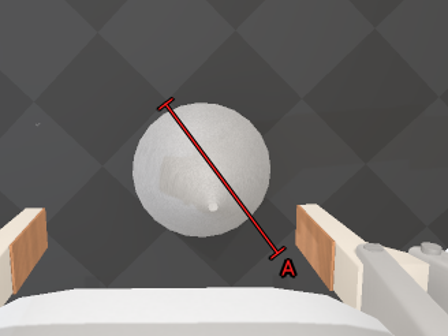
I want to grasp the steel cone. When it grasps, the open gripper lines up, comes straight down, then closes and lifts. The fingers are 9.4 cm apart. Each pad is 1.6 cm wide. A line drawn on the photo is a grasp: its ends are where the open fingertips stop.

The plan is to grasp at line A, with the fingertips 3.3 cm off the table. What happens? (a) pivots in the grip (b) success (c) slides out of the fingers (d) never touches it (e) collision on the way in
c
